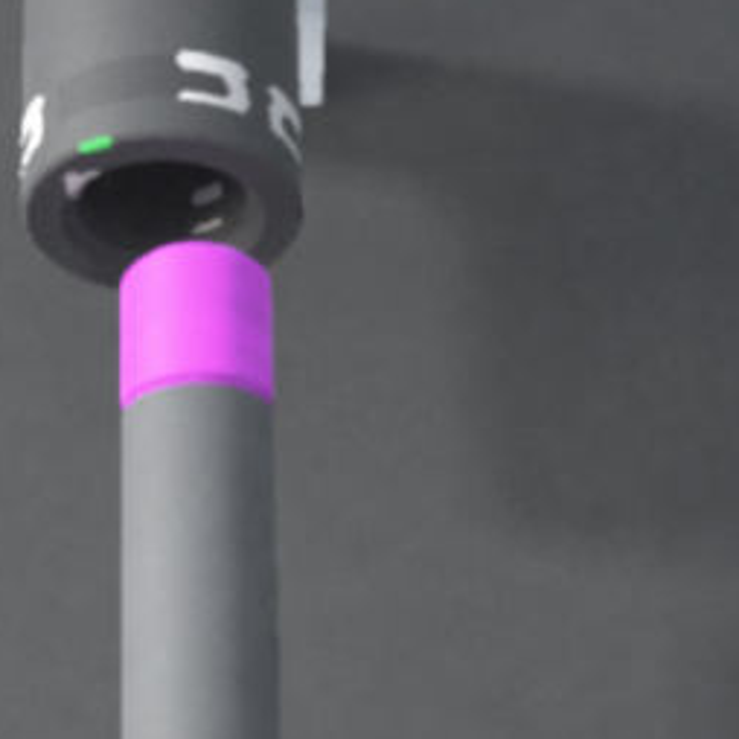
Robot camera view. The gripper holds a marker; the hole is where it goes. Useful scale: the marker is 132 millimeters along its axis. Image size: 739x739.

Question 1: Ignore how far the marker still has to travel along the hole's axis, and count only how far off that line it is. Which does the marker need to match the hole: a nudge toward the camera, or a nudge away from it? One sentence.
It needs a nudge away from the camera.
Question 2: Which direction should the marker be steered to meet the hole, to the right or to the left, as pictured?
It should be steered to the left.
